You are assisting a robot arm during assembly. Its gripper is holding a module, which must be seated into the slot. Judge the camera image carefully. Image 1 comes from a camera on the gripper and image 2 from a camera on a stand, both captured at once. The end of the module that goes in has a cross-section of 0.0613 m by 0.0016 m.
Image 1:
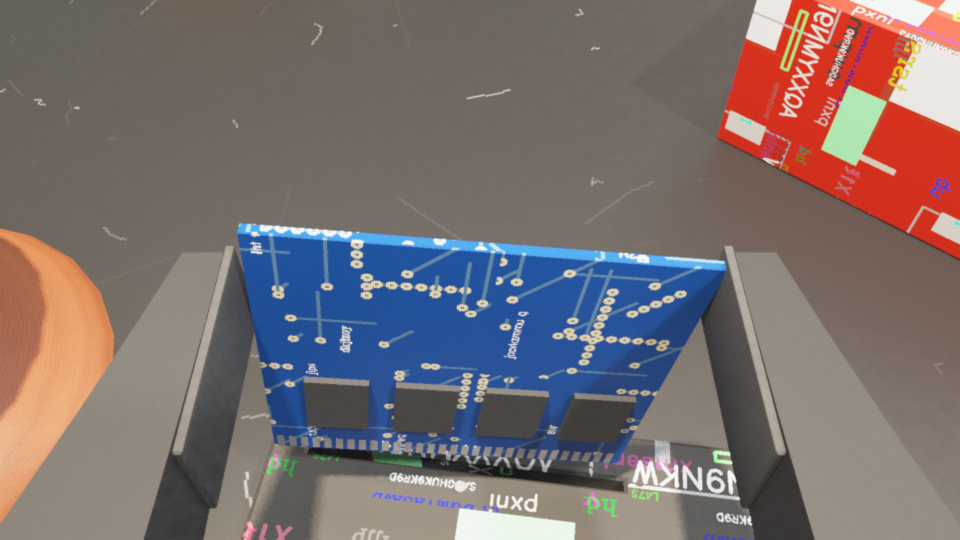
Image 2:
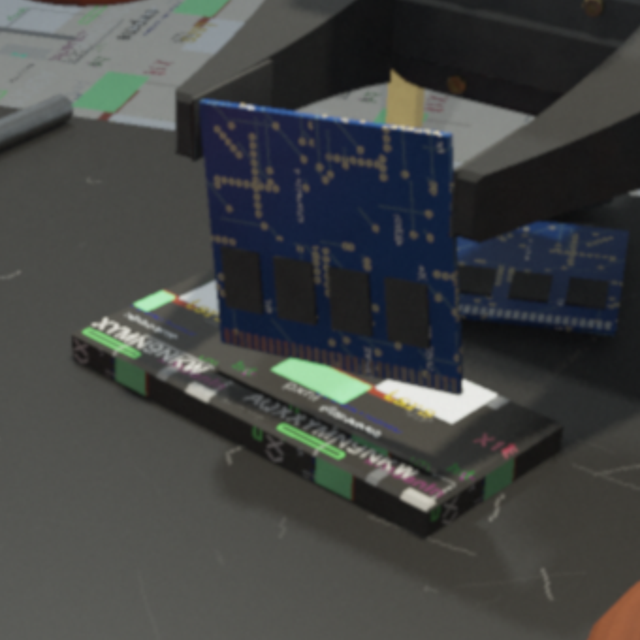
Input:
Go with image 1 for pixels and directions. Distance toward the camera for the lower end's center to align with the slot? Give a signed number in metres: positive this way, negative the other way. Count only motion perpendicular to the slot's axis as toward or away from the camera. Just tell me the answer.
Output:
-0.003

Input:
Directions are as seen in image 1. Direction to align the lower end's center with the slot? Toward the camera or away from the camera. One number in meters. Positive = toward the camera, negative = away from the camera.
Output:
-0.003

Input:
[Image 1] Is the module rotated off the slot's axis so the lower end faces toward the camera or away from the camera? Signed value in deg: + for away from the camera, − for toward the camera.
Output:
1

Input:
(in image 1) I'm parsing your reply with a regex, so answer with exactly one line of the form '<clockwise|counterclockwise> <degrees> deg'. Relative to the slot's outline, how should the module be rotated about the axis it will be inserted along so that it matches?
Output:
clockwise 8 deg

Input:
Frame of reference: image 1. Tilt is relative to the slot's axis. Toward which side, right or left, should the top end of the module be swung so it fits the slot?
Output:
left

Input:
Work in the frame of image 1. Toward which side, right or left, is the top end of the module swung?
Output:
right

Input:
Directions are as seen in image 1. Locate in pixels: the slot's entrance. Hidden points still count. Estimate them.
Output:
(463, 465)

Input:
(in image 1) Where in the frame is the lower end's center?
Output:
(448, 450)

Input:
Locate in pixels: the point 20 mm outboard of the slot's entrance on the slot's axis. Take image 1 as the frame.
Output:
(461, 414)

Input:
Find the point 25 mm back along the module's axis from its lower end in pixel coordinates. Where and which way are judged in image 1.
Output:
(463, 379)

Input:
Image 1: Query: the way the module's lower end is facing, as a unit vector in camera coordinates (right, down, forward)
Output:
[-0.12, 0.62, 0.78]

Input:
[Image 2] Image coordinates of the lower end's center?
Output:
(337, 367)

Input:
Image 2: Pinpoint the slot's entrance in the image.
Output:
(319, 418)

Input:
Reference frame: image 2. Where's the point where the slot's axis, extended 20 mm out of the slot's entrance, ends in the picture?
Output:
(321, 338)

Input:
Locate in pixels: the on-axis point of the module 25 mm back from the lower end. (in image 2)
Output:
(330, 260)

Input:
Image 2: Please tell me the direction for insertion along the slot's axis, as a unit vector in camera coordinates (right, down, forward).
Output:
[0.00, 0.89, 0.46]

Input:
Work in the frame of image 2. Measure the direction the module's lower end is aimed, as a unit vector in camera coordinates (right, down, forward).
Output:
[0.09, 0.92, 0.38]

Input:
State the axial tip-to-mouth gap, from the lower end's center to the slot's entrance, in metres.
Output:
0.012

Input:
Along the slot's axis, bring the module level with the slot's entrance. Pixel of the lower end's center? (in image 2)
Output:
(335, 416)

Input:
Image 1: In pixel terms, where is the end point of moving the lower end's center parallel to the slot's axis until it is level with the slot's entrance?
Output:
(451, 480)

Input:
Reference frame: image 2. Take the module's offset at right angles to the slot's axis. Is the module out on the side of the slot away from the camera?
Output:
Yes

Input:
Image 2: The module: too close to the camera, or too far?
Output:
Too far
